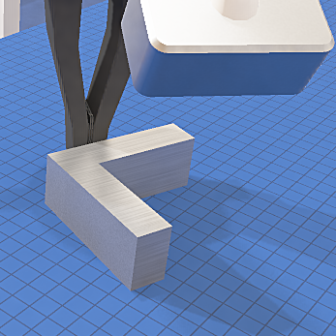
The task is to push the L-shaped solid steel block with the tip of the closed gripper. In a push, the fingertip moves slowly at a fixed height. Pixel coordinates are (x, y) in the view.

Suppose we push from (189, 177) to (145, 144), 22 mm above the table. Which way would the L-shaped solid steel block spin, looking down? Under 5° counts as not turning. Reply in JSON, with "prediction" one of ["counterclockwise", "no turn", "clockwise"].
{"prediction": "counterclockwise"}
